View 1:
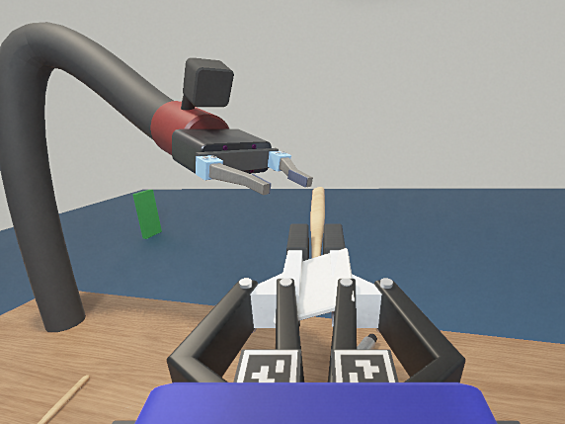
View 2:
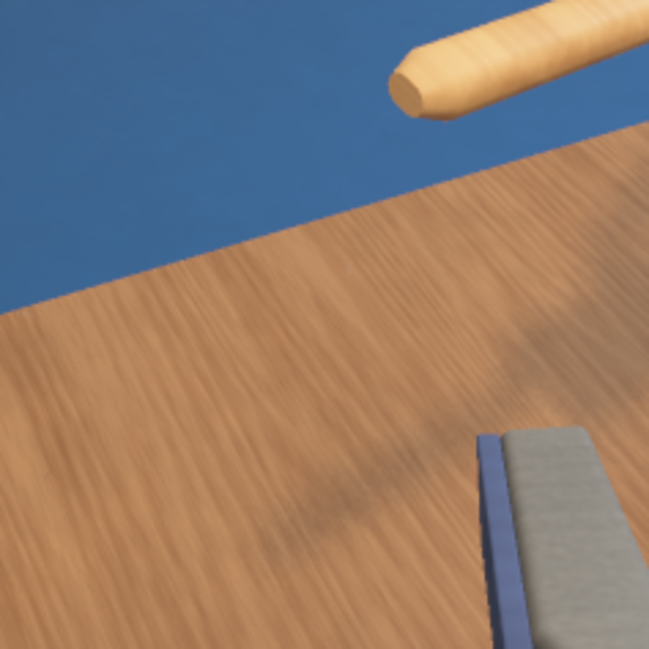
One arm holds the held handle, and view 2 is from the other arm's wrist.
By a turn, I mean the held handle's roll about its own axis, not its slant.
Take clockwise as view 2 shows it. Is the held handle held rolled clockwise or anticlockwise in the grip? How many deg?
clockwise, 19°

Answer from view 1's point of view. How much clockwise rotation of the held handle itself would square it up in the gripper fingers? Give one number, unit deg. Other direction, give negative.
19

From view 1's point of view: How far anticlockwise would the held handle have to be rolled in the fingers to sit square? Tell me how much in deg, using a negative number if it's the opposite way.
-19

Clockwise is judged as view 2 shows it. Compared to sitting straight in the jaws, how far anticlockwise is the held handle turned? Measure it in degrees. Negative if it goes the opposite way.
-19
